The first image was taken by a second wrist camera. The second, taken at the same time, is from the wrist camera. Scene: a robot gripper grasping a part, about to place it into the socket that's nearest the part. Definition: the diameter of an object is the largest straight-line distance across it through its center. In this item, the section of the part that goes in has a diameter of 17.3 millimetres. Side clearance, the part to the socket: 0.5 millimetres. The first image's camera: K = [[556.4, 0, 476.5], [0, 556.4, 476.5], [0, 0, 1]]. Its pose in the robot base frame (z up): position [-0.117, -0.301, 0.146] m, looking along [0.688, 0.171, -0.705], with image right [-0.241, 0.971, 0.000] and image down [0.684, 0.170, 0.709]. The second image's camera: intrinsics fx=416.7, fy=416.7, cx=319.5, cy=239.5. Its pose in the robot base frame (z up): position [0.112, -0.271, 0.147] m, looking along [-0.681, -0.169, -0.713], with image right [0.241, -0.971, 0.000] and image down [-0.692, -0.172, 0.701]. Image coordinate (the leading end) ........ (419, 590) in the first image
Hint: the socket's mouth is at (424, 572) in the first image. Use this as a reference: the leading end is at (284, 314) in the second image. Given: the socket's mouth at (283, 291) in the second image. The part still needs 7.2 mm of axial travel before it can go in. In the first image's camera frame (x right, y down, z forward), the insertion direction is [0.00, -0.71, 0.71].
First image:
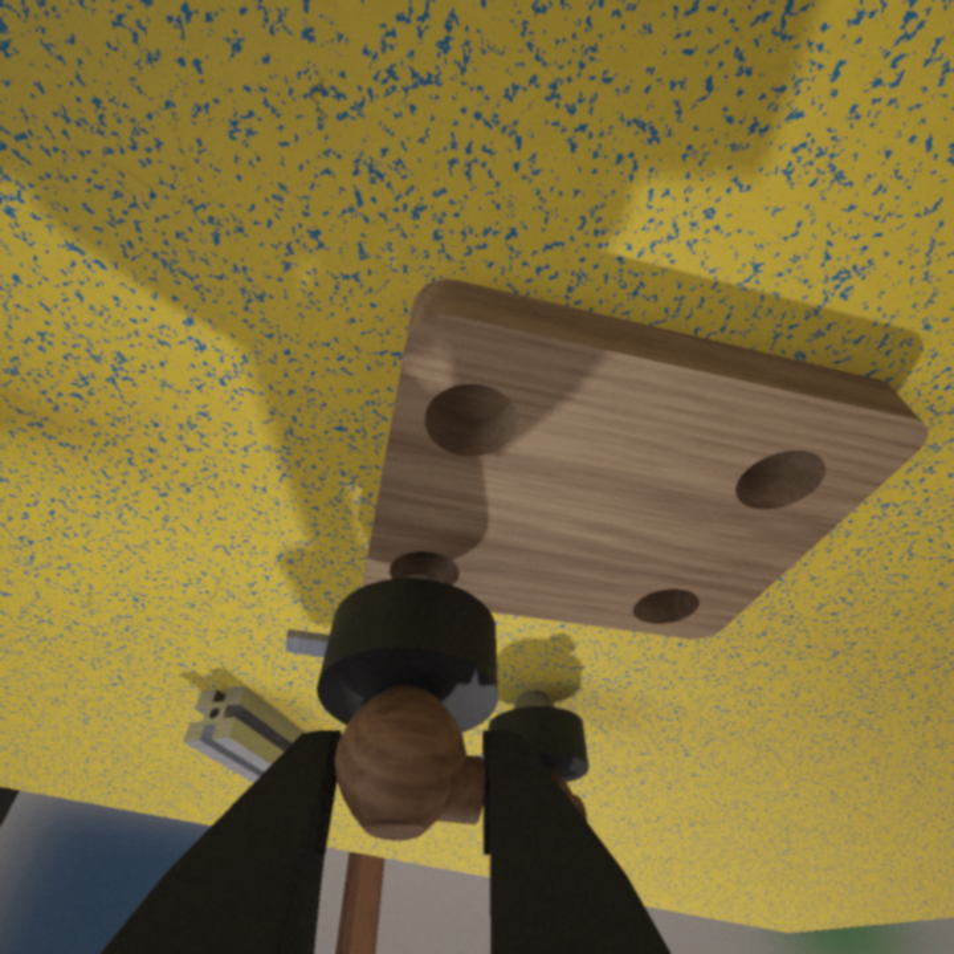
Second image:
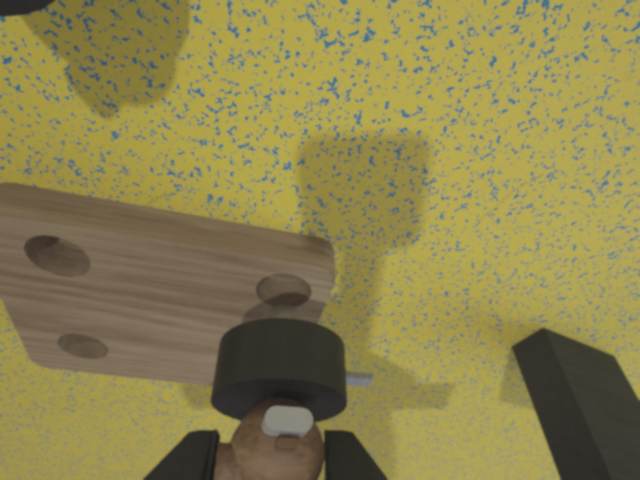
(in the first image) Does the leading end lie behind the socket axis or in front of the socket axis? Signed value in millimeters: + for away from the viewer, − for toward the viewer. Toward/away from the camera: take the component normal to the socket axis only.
-2.8

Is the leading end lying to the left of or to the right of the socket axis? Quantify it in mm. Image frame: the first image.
0.9 mm left

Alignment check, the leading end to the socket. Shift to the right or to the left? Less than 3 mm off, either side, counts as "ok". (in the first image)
ok

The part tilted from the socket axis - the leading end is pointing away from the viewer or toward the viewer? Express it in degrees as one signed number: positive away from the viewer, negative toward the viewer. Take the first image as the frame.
5

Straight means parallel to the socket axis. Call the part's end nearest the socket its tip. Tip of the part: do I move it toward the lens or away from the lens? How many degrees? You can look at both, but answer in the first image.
Toward the lens, 5°
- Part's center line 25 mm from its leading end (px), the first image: (409, 683)
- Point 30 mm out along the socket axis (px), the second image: (277, 376)
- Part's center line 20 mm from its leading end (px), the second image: (281, 375)
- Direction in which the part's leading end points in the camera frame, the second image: [0.00, -0.76, 0.65]
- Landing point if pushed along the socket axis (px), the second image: (285, 297)
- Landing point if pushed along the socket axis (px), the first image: (421, 566)

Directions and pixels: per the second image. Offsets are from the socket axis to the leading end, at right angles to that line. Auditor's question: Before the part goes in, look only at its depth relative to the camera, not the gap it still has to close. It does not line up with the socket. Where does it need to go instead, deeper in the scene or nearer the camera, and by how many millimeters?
Nearer the camera, 2.8 mm
